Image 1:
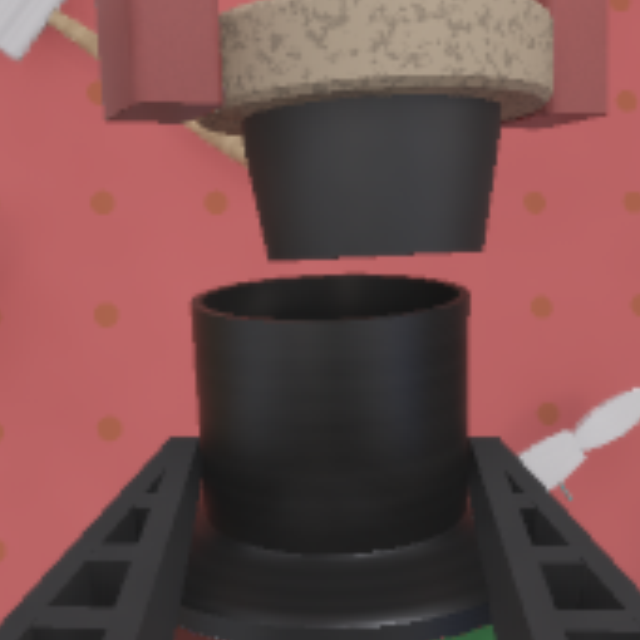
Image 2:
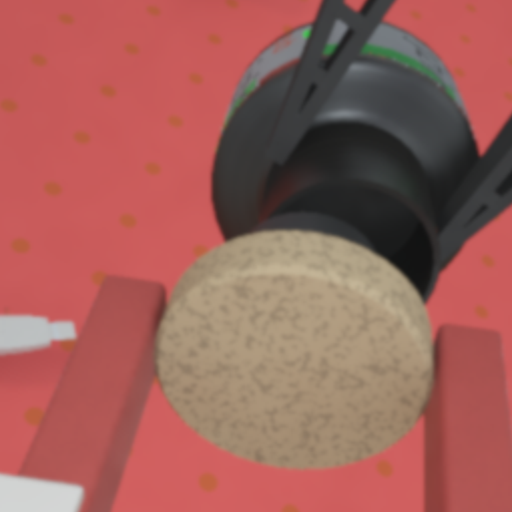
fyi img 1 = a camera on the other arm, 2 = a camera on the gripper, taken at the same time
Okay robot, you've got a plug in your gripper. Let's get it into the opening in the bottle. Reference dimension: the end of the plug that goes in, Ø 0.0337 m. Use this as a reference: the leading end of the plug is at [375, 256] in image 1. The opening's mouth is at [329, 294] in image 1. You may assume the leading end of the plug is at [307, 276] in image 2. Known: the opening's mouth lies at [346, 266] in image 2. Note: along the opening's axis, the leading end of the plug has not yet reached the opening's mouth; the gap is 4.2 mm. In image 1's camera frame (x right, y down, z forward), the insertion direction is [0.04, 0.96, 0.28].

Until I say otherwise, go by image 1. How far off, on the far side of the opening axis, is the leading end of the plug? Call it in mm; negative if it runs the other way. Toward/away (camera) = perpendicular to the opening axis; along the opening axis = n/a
4
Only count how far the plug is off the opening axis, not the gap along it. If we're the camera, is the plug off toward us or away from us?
away from us
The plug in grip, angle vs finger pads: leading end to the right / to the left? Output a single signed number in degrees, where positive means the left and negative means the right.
0
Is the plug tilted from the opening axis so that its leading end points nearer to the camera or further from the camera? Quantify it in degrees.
nearer, 8 deg
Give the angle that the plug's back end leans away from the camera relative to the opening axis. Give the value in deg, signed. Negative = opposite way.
8
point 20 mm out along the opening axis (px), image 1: [325, 138]
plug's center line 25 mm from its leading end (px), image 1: [367, 64]
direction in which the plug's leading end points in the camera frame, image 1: [0.05, 0.99, 0.15]
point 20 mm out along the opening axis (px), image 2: [347, 322]
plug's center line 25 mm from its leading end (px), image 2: [293, 364]
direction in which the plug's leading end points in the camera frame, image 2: [0.11, -0.68, 0.73]
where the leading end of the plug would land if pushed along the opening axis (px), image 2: [307, 265]
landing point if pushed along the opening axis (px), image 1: [375, 288]
